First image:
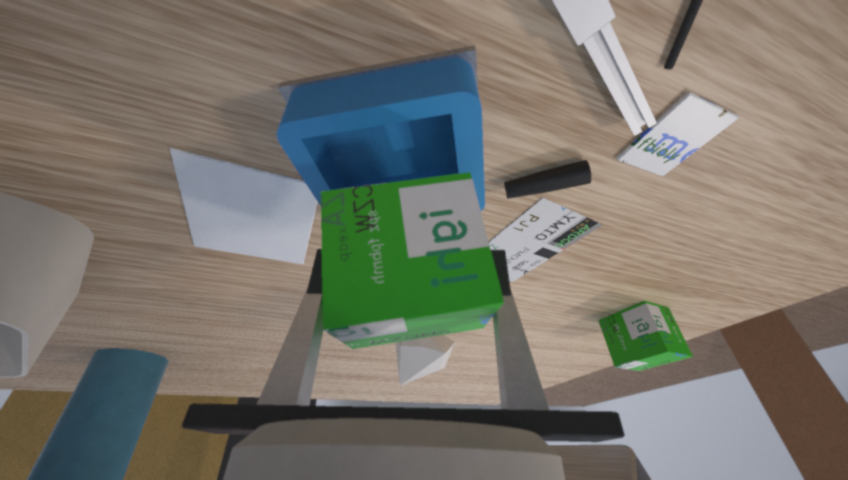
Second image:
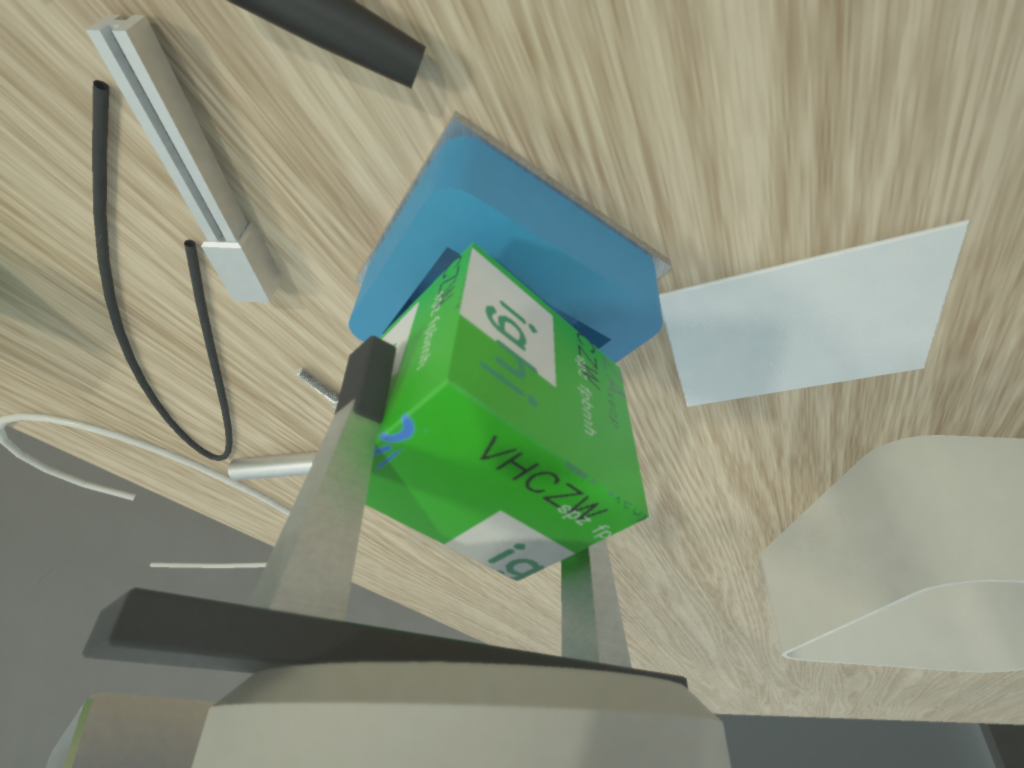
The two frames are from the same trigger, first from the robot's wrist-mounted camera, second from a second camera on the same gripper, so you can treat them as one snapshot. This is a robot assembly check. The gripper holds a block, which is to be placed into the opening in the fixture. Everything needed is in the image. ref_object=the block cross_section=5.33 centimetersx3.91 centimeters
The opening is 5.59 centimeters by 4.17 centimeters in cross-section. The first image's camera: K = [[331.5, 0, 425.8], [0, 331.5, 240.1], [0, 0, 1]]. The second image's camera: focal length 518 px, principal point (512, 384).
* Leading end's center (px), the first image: (400, 209)
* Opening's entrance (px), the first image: (389, 169)
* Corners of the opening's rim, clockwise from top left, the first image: (300, 139), (451, 113), (461, 194), (342, 211)
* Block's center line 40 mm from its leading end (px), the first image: (413, 304)
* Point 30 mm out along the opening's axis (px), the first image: (386, 227)
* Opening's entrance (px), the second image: (495, 336)
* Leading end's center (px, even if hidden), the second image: (500, 352)
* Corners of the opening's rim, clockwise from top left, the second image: (447, 246), (611, 339), (529, 400), (382, 333)
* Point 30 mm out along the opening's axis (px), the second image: (485, 420)
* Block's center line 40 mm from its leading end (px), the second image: (492, 468)
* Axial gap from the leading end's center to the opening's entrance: 14 mm
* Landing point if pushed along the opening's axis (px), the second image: (504, 315)
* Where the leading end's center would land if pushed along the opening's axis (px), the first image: (400, 184)

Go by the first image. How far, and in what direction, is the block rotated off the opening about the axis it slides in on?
8 degrees clockwise

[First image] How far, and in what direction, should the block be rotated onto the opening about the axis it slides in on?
8 degrees counterclockwise

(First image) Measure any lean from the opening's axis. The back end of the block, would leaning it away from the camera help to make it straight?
No

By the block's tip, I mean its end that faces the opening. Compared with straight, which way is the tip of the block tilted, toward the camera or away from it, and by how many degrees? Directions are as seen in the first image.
Toward the camera, 9°

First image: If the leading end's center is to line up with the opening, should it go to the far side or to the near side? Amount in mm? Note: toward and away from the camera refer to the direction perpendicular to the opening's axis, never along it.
Near side, 8 mm

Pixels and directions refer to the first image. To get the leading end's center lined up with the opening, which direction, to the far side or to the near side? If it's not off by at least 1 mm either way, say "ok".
Near side

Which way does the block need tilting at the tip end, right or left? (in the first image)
Right

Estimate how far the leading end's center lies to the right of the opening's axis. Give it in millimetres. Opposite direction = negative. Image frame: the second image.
2

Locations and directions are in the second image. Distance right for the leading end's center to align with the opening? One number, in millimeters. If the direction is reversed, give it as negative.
-2
